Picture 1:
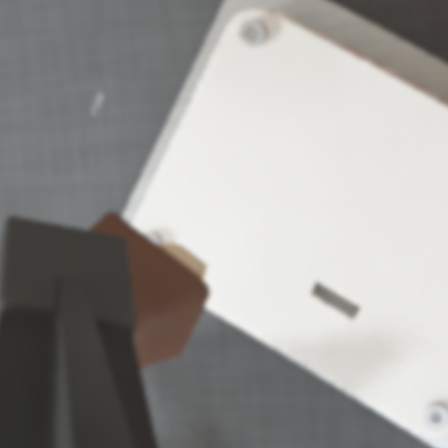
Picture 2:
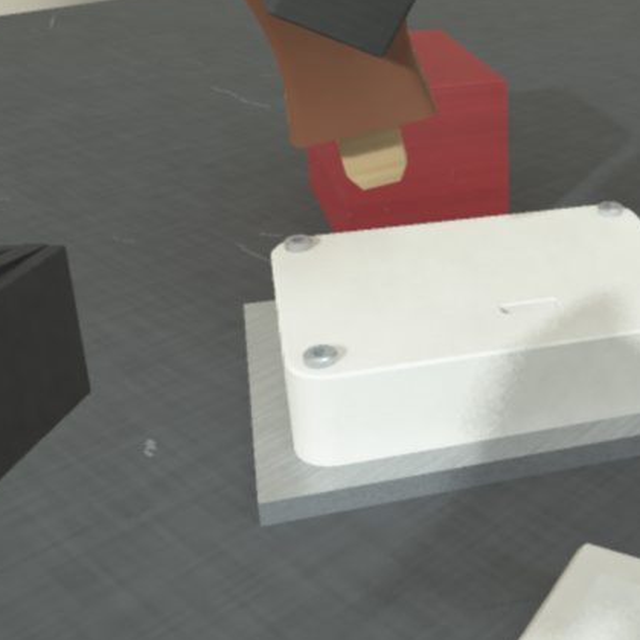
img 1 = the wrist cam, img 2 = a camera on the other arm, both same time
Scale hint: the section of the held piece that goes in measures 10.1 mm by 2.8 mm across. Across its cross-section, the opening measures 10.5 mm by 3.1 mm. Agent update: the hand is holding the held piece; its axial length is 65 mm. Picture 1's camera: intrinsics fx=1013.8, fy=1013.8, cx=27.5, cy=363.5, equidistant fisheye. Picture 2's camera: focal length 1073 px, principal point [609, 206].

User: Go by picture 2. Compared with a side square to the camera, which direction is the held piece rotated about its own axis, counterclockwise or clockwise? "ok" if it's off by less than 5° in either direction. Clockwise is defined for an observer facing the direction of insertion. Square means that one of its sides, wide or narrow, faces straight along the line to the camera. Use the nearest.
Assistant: ok
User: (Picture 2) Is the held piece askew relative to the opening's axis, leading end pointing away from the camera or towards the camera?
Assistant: away
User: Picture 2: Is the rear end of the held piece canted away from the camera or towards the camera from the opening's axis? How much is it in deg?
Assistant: 16.2° towards
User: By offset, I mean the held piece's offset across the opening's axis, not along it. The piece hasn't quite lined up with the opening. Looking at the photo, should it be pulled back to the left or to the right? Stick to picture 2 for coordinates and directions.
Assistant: It should be pulled back to the right.
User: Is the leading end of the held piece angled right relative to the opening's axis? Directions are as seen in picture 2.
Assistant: yes
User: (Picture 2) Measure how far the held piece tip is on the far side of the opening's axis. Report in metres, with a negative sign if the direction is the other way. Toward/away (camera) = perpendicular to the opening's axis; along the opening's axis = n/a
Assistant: -0.004
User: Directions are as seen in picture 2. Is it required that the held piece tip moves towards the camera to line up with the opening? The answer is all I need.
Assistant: no
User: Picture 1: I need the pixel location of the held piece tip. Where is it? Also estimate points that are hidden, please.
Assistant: [192, 257]
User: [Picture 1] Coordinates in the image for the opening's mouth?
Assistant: [335, 300]
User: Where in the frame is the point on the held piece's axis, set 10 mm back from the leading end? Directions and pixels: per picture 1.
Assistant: [161, 274]
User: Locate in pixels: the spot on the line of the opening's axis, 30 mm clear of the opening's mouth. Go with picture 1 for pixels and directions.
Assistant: [311, 341]
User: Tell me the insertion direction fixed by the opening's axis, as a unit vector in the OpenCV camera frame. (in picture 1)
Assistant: [0.41, -0.29, 0.86]
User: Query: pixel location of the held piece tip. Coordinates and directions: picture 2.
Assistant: [381, 182]
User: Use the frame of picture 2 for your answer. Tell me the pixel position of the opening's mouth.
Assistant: [529, 305]
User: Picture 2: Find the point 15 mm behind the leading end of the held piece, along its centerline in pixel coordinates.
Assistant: [360, 107]
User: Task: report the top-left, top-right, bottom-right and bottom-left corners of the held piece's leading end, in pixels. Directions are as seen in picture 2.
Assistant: [361, 183], [399, 174], [401, 180], [362, 189]
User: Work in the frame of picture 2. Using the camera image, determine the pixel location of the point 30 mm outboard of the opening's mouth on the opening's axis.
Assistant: [528, 150]
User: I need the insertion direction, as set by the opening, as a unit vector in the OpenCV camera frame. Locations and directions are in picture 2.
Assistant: [-0.02, 0.93, 0.37]
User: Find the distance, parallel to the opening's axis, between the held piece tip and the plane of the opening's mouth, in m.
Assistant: 0.026 m
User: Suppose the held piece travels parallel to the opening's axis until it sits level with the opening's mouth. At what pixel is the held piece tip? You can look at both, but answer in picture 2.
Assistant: [389, 321]
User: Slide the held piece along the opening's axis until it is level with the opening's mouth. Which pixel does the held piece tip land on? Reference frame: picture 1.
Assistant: [227, 232]
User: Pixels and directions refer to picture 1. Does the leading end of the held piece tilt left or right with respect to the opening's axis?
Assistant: right
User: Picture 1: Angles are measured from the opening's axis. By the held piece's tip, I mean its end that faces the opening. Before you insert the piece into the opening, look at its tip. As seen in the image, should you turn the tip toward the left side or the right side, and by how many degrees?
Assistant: The left side, 16.1 degrees
